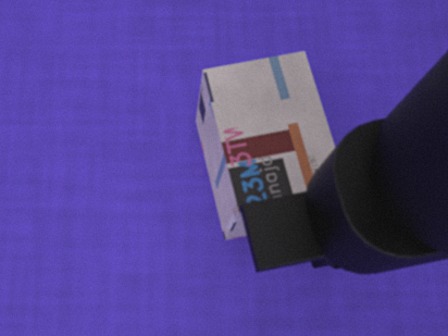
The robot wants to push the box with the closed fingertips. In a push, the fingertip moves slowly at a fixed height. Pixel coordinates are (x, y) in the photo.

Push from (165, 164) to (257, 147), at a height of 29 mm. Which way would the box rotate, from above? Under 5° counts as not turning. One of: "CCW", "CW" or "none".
none
